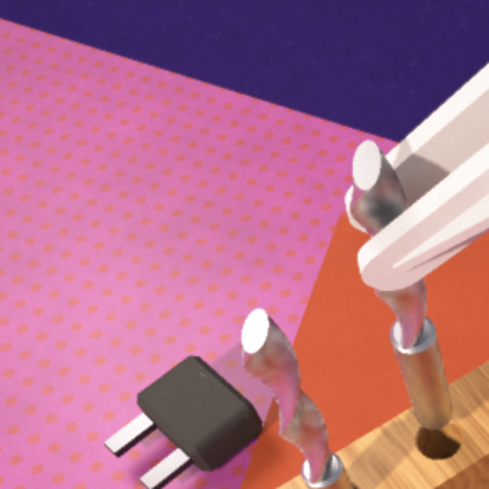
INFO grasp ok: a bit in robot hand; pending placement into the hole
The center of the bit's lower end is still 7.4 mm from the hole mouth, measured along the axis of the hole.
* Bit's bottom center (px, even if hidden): (434, 413)
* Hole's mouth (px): (439, 439)
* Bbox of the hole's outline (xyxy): [416, 419, 462, 458]
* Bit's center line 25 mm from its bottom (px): (425, 378)
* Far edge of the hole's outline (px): (435, 420)
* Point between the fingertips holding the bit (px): (364, 250)
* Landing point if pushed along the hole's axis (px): (437, 425)

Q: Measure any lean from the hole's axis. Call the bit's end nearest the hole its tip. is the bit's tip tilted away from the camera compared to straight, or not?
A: yes

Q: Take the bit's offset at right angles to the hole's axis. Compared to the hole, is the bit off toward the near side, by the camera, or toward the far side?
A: Toward the far side, 5.3 mm.

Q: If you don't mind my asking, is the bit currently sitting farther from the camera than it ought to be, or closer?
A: farther

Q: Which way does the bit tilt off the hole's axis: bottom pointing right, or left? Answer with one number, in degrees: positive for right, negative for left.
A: 1.3

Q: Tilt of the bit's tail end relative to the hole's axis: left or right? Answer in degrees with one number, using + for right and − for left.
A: -1.3

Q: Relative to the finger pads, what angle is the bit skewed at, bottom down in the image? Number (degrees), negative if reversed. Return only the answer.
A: 0.0
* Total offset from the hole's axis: 0.53 cm
